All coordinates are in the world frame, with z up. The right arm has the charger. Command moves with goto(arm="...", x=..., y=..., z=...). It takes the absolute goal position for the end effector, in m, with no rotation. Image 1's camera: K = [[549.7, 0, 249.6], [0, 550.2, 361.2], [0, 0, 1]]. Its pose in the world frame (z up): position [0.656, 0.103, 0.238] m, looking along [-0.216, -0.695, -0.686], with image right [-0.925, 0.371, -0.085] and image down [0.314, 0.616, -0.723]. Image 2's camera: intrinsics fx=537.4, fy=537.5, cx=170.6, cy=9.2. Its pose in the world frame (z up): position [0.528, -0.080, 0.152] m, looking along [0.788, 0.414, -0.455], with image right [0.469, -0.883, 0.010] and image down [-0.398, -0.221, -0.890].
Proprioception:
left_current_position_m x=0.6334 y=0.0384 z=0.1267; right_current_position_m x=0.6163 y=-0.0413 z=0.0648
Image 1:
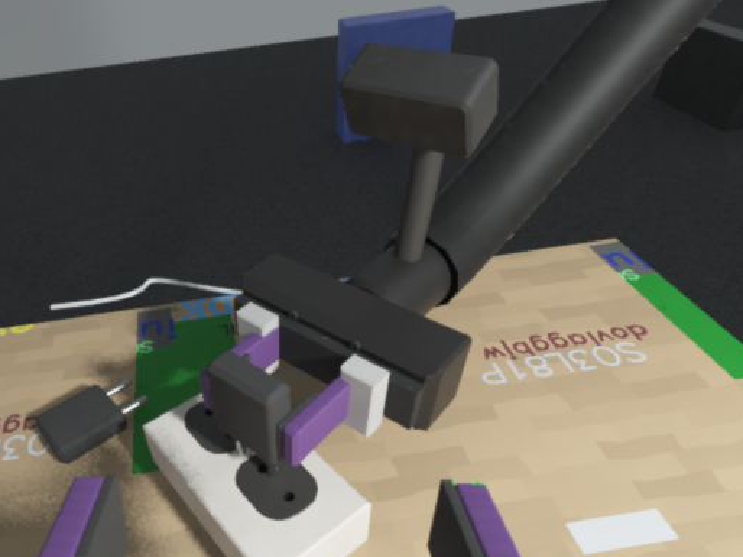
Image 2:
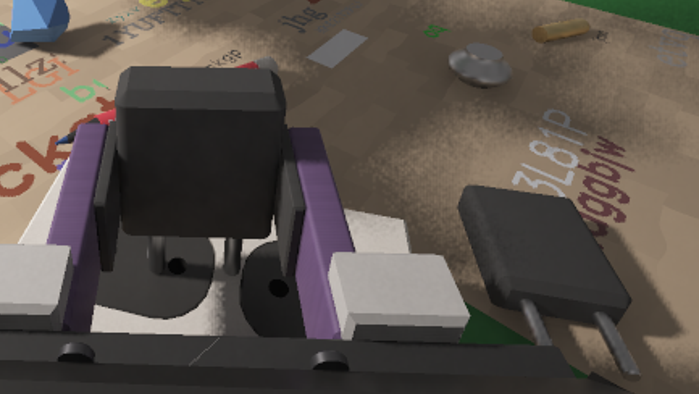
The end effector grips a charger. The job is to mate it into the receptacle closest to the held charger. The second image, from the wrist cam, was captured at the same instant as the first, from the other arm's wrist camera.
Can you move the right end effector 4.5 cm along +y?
goto(arm="right", x=0.6163, y=0.0037, z=0.0648)
